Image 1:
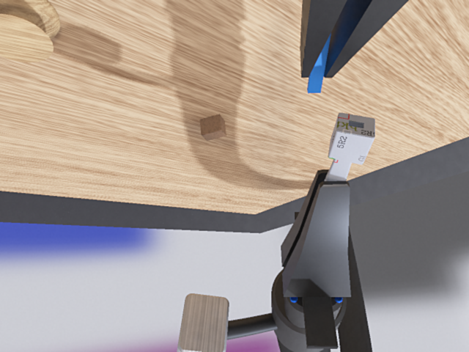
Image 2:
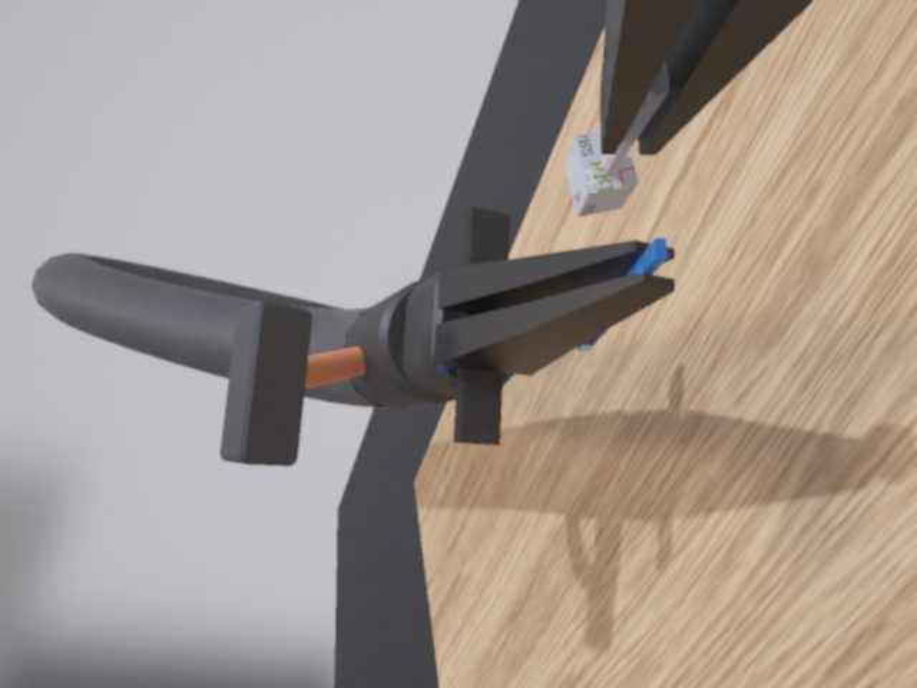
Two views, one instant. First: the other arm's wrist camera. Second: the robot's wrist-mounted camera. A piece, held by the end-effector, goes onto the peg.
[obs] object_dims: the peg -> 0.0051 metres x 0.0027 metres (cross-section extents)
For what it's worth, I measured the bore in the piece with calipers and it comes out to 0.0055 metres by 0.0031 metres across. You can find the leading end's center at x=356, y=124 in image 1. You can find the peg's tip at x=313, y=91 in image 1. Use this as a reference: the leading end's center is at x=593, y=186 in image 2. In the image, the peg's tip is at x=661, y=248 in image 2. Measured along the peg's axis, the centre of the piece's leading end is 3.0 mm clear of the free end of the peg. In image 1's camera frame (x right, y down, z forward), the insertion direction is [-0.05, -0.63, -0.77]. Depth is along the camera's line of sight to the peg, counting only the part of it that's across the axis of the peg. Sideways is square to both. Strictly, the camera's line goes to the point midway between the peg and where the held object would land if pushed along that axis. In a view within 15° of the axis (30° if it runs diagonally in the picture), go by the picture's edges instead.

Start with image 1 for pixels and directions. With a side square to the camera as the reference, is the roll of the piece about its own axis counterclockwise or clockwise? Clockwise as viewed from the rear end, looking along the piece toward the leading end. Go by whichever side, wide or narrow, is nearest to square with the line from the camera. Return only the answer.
clockwise
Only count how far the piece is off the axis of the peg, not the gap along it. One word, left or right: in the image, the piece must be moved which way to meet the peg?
left
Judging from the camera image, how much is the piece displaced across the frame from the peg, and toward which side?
18 mm toward the right
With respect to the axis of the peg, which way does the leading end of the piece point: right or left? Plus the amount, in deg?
right, 3°
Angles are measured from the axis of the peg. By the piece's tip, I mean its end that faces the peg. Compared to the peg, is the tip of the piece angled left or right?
Right.
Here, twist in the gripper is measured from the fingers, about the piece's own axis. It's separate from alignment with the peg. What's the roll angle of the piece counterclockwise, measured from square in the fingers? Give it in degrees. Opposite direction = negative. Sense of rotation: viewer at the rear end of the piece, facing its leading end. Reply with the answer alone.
14
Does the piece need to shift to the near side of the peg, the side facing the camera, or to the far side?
far
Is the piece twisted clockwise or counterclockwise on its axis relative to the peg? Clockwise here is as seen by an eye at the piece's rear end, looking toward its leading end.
counterclockwise
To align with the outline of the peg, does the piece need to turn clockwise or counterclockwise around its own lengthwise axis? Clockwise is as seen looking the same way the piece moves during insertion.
clockwise
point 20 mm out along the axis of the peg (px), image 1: x=308, y=128
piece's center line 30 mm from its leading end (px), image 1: x=337, y=175
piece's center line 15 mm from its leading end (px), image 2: x=606, y=159
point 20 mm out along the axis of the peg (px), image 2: x=688, y=214
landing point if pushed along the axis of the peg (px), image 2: x=591, y=192
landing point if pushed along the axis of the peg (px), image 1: x=358, y=118
